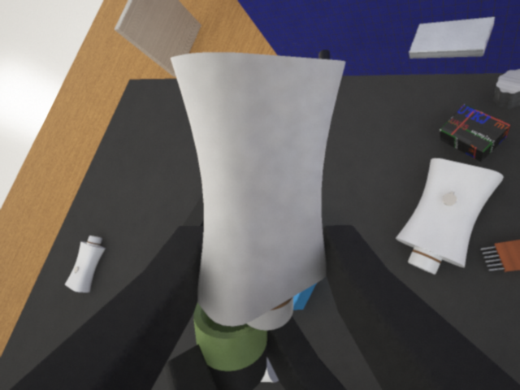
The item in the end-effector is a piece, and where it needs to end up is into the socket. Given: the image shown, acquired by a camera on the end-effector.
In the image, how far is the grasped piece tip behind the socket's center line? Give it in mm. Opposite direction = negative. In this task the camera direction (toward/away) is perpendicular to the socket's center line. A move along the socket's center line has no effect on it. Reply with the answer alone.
-2.5
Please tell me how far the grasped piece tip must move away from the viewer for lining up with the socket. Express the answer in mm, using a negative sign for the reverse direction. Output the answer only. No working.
2.5
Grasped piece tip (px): [266, 309]
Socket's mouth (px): [230, 308]
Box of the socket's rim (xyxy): [203, 290, 257, 330]
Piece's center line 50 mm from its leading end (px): [265, 152]
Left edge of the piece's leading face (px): [240, 311]
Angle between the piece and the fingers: 90°
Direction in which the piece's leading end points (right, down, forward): [0.00, 0.94, 0.34]
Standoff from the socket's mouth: 1.1 mm
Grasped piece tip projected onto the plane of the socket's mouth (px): [266, 312]
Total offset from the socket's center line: 11.5 mm
